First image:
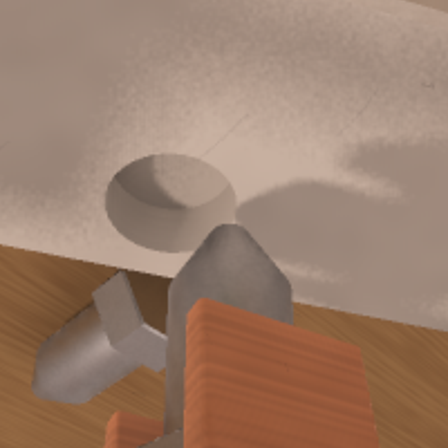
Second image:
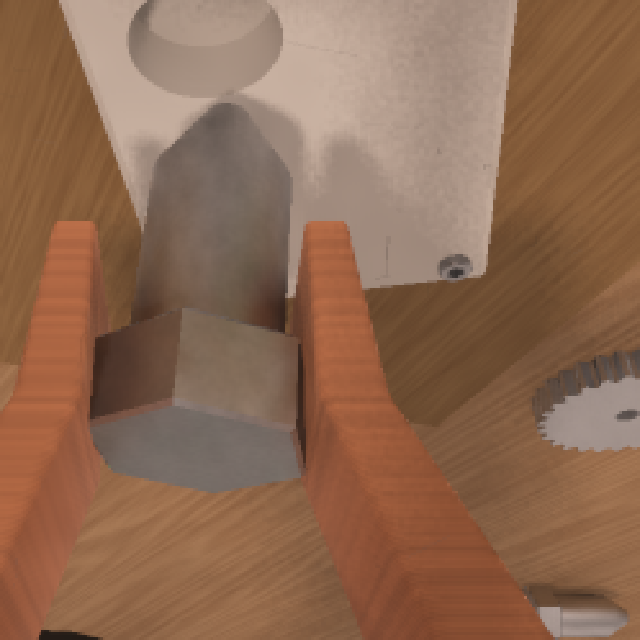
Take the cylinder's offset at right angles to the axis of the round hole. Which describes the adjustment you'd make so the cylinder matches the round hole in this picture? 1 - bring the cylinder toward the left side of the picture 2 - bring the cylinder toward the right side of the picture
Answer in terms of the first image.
1

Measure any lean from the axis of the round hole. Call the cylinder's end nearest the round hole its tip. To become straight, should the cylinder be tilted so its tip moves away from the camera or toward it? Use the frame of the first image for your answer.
It should be tilted so its tip moves away from the camera.

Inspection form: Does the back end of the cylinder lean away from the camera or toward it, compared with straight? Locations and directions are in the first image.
The back end leans 7° away from the camera.

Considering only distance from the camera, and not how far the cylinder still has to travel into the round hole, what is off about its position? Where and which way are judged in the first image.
It is too far from the camera

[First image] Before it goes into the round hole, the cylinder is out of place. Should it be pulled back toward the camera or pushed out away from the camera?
Pulled back

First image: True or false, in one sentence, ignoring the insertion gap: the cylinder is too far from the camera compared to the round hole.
True, it is too far from the camera.
